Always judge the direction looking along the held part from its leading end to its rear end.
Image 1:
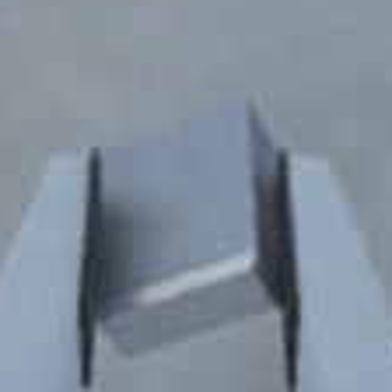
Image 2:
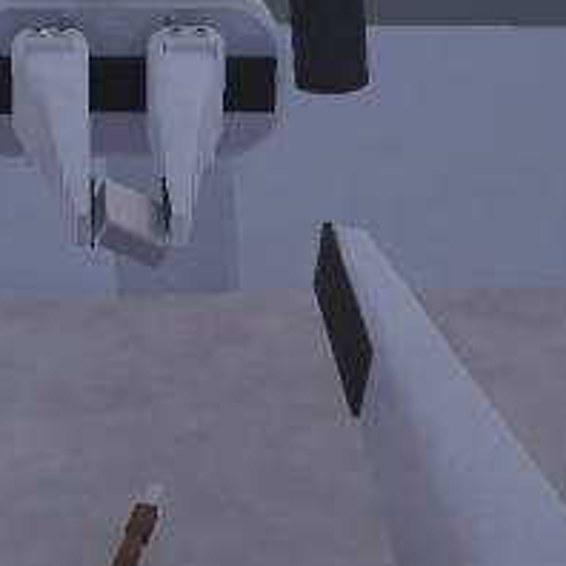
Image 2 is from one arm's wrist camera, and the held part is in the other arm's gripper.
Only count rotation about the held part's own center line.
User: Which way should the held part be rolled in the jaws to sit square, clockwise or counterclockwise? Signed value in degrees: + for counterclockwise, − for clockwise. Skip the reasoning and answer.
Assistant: 25
